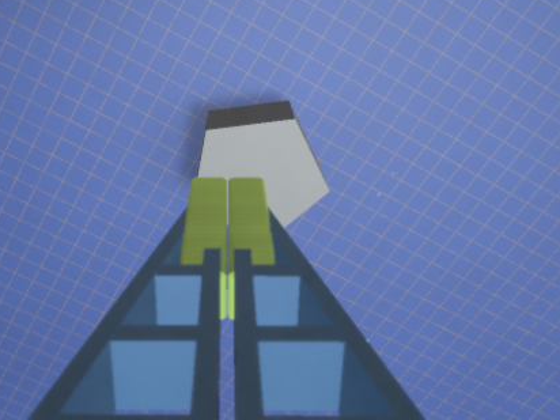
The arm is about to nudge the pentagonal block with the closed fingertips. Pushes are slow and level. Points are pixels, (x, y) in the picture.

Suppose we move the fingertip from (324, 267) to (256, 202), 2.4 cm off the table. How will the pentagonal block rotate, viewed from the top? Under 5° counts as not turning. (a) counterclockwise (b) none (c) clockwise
c
